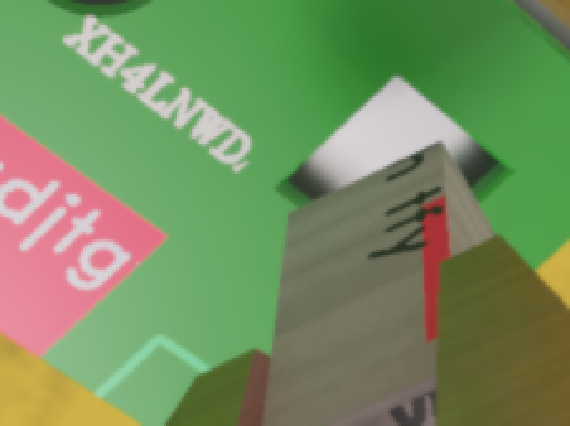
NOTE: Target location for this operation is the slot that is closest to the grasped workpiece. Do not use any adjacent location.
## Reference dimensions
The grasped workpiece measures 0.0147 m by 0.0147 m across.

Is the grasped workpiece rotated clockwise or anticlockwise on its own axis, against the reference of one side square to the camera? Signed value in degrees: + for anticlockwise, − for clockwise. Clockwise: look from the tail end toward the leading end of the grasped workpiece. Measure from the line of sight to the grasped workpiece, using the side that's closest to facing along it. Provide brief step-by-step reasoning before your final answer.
Across its leading end, its midline runs from (335, 273) to (474, 208)
Square to the camera, that would run from (326, 242) to (482, 239)
So it's rolled about 27° anticlockwise
Answer: +27
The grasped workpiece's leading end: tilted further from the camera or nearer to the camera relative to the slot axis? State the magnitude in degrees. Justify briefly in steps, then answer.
If it were straight, the grasped workpiece would be seen about 38° from end-on
It's seen about 31° from end-on
Its tail end leans 38 - 31 = 7° nearer to the camera, so its leading end points further from the camera
Answer: Further, 7 degrees
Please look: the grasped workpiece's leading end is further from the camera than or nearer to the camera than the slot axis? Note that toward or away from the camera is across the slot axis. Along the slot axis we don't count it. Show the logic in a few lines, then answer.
Leading end at (404, 240), slot at (396, 179)
Gap along the axis ≈ 11.7 mm
Pushed straight in, it lands at (384, 163)
Its miss has a component of 18.0 px nearer to the camera
Scale that way ≈ 8.96 px/mm
Offset = 18.0 / 8.96 = 2.0 mm
Answer: Nearer
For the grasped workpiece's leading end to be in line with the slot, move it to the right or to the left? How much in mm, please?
Right, 0.6 mm
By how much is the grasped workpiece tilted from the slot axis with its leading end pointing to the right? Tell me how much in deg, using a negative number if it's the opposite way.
+7
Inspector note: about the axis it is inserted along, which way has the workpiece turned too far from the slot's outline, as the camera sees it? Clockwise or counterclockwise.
clockwise
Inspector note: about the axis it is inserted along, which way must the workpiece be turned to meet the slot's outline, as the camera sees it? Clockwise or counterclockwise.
counterclockwise
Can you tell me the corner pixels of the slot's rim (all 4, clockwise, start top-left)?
(280, 187), (398, 78), (509, 170), (394, 274)
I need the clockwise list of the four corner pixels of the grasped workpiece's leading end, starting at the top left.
(298, 211), (438, 145), (509, 269), (372, 333)
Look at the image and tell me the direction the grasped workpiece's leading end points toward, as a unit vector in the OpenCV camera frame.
[-0.01, -0.27, 0.96]
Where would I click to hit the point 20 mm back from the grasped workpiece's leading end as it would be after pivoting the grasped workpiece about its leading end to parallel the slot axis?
(447, 405)
